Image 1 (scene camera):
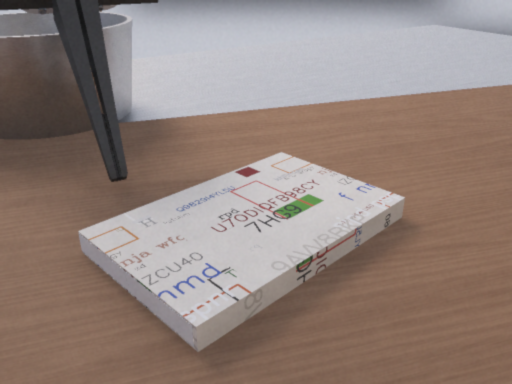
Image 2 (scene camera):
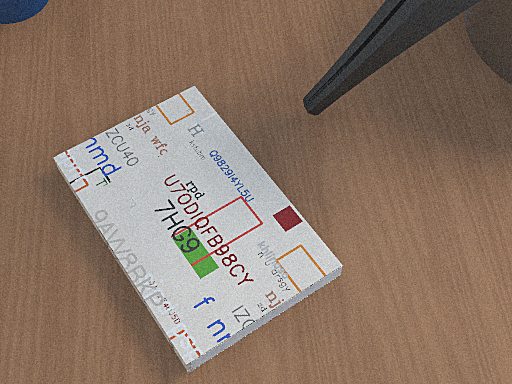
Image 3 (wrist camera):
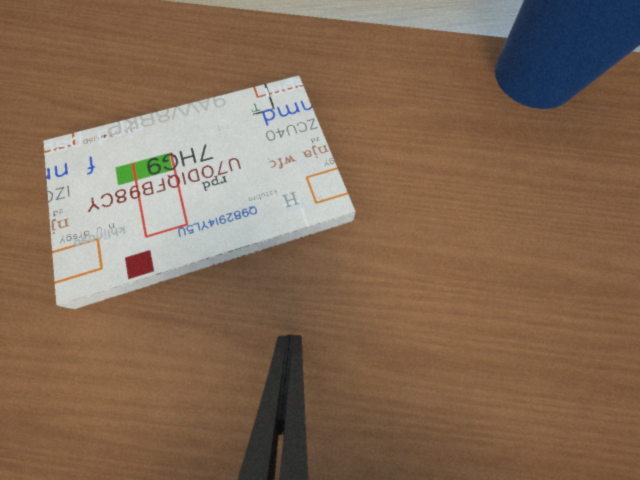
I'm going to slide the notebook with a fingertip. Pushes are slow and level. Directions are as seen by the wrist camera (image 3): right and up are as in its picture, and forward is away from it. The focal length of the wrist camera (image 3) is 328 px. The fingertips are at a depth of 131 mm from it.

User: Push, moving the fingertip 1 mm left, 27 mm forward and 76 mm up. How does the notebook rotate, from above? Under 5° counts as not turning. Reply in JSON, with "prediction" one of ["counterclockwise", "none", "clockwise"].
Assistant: {"prediction": "counterclockwise"}

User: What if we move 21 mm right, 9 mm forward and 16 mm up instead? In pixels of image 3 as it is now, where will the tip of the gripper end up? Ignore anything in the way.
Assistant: (341, 296)

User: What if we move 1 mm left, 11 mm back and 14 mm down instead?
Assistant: (283, 387)
